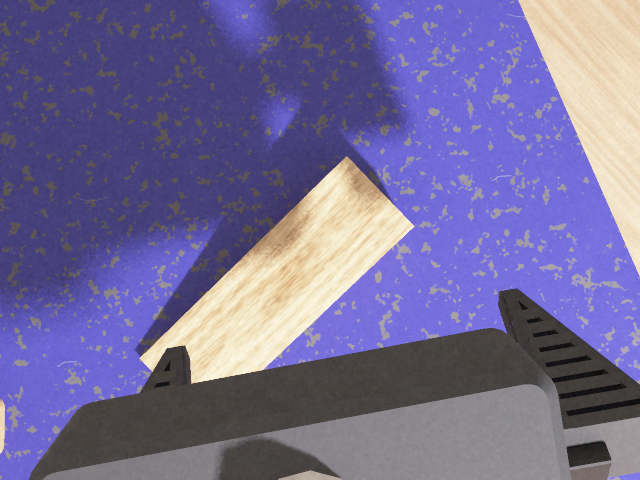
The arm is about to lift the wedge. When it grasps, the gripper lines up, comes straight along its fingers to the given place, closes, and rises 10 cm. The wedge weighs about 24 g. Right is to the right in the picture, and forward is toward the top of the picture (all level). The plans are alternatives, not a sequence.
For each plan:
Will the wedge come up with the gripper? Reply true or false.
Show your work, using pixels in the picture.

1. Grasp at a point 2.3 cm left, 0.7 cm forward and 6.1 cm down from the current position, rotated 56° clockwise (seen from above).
Open fingertips: [184, 203] and [362, 389]
Their height above the table: 1.0 cm
Way in: clear.
The fingers overlap it by 0.5 cm from their tips.
Width at the pads: 3.2 cm
Once gripped, the pads press on it head-on.
Weight: about 24 g
Center of mass: [300, 268]
The pads can hold that.
Answer: true

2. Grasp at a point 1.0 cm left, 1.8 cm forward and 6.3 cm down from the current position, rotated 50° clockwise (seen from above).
Open fingertips: [213, 181] and [406, 347]
Their height above the table: 0.8 cm
Way in: clear.
The fingers overlap it by 1.2 cm from their tips.
Width at the pads: 3.3 cm
Once gripped, the pads press on it about 5° from head-on.
Weight: about 24 g
Center of mass: [300, 268]
The pads can hold that.
Answer: true

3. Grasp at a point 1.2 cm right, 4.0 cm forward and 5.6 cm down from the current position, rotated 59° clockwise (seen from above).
Open fingertips: [289, 102] and [460, 297]
Their height above the table: 1.5 cm
Way in: clear.
The fingers overlap it by 1.0 cm from their tips.
Width at the pads: 3.2 cm
Once gripped, the pads press on it head-on.
Weight: about 24 g
Center of mass: [300, 268]
The pads can hold that.
Answer: true

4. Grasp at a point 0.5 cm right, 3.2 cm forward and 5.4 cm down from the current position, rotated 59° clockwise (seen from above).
Open fingertips: [268, 125] and [440, 322]
Their height above the table: 1.7 cm
Way in: clear.
The fingers overlap it by 0.5 cm from their tips.
Width at the pads: 3.2 cm
Once gripped, the pads press on it head-on.
Weight: about 24 g
Center of mass: [300, 268]
The pads can hold that.
Answer: true

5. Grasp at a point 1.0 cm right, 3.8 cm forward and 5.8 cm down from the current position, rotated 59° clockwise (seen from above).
Open fingertips: [283, 108] and [453, 302]
Their height above the table: 1.3 cm
Way in: clear.
The fingers overlap it by 1.2 cm from their tips.
Width at the pads: 3.3 cm
Once gripped, the pads press on it head-on.
Weight: about 24 g
Center of mass: [300, 268]
The pads can hold that.
Answer: true

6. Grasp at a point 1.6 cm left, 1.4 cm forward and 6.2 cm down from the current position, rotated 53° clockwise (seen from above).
Open fingertips: [199, 187] and [386, 362]
Their height above the table: 0.9 cm
Way in: clear.
The fingers overlap it by 0.9 cm from their tips.
Width at the pads: 3.3 cm
Once gripped, the pads press on it head-on.
Weight: about 24 g
Center of mass: [300, 268]
The pads can hold that.
Answer: true
